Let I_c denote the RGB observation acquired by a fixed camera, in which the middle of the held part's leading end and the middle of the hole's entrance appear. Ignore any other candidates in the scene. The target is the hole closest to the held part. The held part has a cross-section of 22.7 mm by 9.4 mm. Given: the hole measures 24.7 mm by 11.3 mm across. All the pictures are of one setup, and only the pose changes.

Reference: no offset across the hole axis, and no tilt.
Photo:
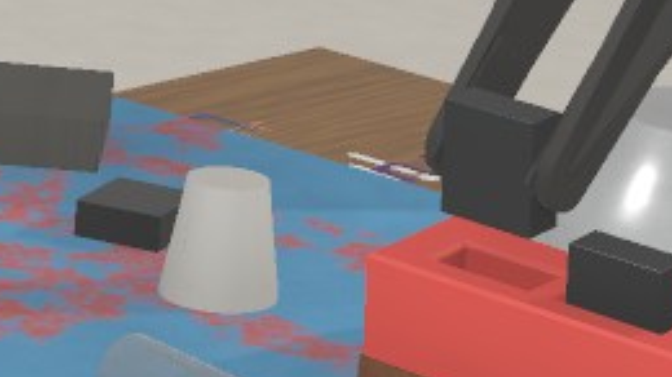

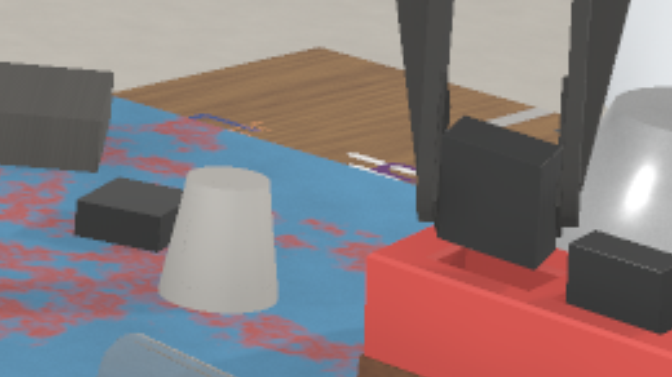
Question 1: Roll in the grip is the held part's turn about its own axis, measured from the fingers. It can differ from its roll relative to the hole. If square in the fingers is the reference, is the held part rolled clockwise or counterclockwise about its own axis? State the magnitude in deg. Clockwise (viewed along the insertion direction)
clockwise, 24 degrees
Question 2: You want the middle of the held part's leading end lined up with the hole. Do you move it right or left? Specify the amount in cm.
right, 0.03 cm
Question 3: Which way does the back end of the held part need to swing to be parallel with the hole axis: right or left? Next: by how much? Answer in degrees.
left, 1 degree
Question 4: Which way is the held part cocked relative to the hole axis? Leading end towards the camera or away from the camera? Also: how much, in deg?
away, 11 degrees
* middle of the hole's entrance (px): (496, 264)
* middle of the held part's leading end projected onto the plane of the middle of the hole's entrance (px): (495, 265)
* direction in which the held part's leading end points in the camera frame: [-0.06, 0.87, 0.49]

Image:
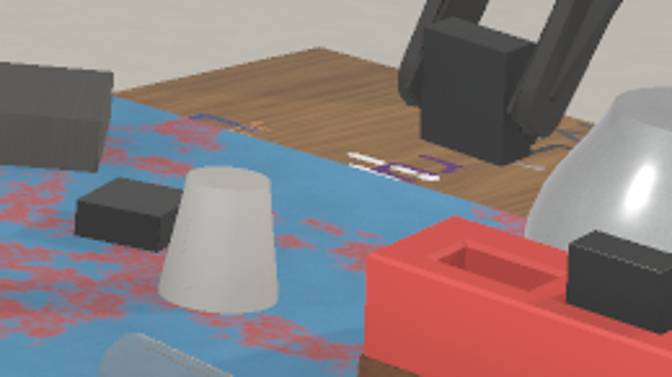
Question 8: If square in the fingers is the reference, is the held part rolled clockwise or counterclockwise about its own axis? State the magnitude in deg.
clockwise, 9 degrees
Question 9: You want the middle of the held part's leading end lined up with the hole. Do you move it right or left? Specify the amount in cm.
right, 0.54 cm
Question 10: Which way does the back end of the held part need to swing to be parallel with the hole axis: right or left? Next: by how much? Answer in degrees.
0 degrees
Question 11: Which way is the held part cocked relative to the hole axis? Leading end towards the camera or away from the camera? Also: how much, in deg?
0 degrees
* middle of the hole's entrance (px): (496, 264)
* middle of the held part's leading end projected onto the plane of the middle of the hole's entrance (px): (472, 236)
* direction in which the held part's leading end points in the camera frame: [-0.04, 0.94, 0.33]

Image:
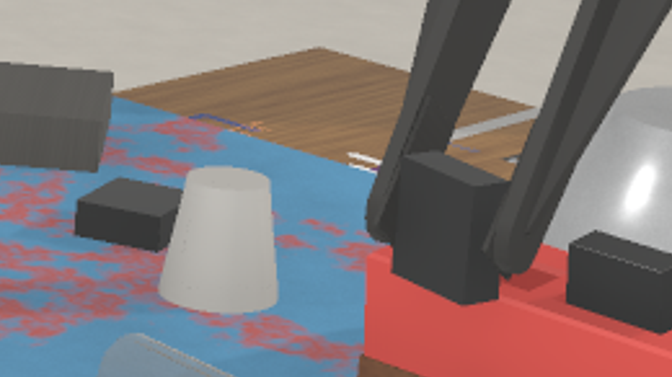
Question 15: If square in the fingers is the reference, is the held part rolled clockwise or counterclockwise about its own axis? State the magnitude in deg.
clockwise, 20 degrees
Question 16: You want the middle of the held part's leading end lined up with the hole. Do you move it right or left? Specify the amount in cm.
right, 1.06 cm
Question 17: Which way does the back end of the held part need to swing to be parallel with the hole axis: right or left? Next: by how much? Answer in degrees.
left, 4 degrees
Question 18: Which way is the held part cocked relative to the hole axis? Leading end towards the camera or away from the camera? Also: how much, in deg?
towards, 5 degrees
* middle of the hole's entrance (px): (496, 264)
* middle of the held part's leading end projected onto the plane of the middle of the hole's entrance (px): (443, 290)
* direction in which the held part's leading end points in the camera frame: [-0.10, 0.96, 0.24]

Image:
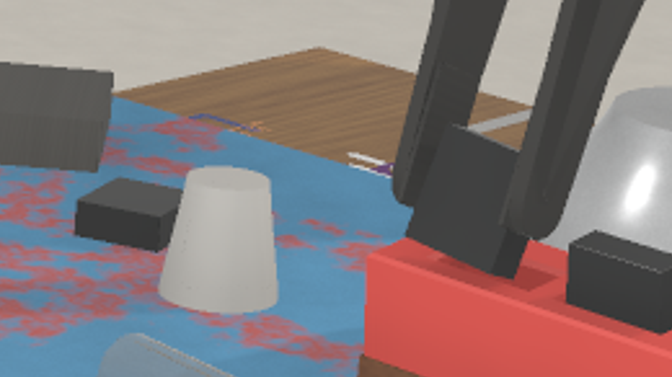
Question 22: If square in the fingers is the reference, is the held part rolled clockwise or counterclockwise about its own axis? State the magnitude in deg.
counterclockwise, 3 degrees
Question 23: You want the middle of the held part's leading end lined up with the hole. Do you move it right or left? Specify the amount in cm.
right, 0.79 cm
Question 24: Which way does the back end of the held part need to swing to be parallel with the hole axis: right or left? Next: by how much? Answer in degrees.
left, 19 degrees
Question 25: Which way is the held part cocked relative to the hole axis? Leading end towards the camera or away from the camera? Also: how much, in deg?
towards, 18 degrees
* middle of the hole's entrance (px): (496, 264)
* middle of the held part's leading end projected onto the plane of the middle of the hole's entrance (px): (458, 272)
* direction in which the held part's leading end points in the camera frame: [-0.36, 0.93, 0.02]

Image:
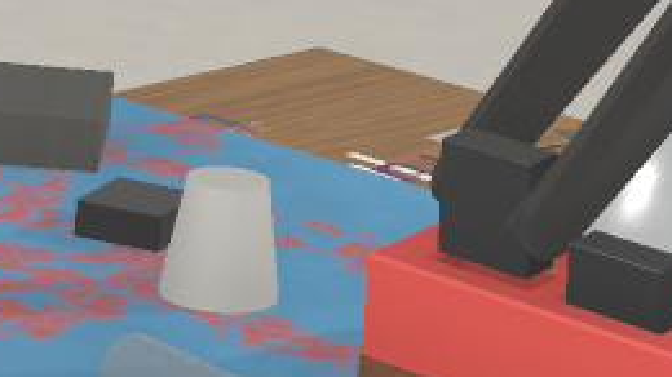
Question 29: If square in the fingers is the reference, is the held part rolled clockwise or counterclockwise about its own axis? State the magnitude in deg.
counterclockwise, 16 degrees
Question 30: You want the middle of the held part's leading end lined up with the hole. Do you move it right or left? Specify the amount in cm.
right, 0.03 cm
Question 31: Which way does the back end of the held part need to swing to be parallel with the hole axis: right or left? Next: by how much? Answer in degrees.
0 degrees
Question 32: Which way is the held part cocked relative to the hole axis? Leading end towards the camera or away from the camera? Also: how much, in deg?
0 degrees
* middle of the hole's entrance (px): (496, 264)
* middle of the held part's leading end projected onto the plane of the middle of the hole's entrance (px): (495, 265)
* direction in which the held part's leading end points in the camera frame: [-0.04, 0.95, 0.32]

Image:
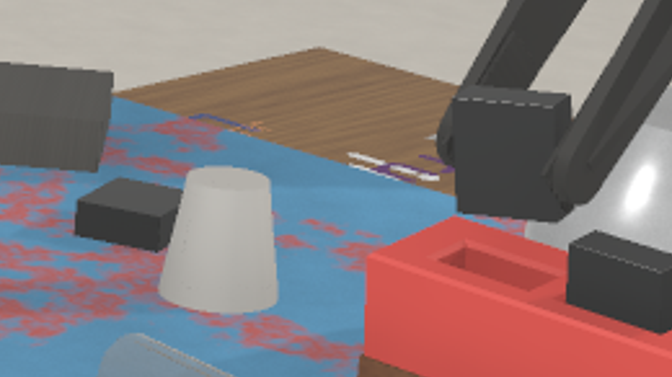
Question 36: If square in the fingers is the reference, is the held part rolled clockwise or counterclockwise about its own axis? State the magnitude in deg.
counterclockwise, 14 degrees
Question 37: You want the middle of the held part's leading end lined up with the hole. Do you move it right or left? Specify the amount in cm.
left, 0.35 cm
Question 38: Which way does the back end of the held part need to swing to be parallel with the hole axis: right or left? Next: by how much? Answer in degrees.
right, 4 degrees
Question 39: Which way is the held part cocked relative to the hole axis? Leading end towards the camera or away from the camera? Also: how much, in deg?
towards, 3 degrees
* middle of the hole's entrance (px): (496, 264)
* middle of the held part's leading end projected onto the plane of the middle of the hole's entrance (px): (513, 256)
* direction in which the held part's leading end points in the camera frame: [0.03, 0.96, 0.27]

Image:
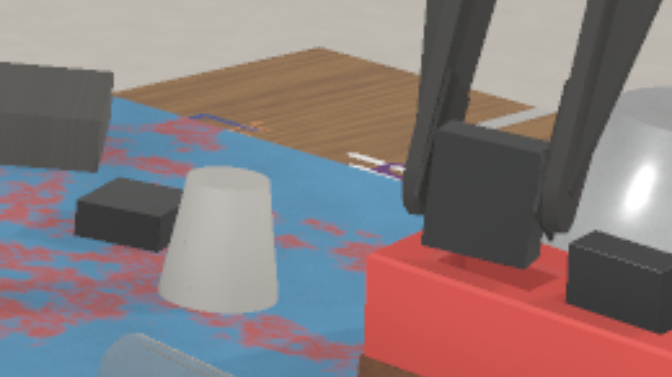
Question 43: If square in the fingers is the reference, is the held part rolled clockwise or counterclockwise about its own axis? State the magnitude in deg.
0 degrees
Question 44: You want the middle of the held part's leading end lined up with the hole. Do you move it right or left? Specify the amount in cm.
right, 0.36 cm
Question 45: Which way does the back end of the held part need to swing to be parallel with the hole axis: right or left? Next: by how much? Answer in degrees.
left, 5 degrees
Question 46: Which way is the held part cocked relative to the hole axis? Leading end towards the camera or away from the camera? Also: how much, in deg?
towards, 4 degrees
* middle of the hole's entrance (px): (496, 264)
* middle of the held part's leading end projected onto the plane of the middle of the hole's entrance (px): (479, 266)
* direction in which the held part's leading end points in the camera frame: [-0.13, 0.96, 0.26]
